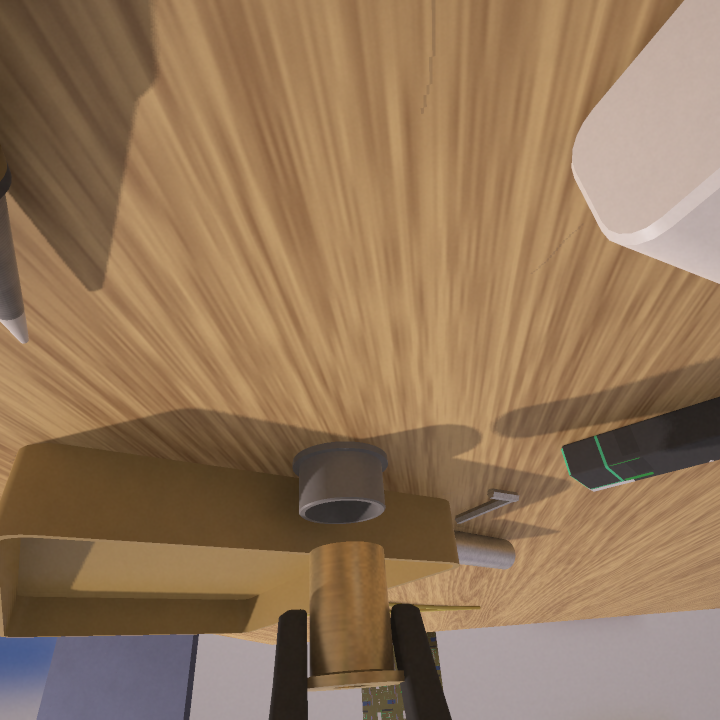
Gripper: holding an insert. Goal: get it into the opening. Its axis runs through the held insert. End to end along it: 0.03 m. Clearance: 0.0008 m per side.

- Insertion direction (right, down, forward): [-0.06, -0.83, 0.56]
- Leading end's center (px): [346, 552]
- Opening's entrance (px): [342, 512]

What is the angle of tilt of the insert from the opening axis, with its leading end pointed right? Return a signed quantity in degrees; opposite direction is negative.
0

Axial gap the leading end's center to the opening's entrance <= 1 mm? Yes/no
No
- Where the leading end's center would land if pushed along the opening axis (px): [344, 508]

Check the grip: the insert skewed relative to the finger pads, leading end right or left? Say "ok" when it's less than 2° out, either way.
ok
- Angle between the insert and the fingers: 27°

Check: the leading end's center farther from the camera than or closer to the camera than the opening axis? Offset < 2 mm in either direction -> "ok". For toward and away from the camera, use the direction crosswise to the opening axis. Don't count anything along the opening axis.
Closer

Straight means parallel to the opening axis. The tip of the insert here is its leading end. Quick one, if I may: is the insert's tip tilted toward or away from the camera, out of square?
Away

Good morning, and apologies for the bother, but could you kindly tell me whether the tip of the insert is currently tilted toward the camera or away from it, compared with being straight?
Away
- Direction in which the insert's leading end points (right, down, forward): [-0.07, -0.80, 0.59]
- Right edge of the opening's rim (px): [379, 510]
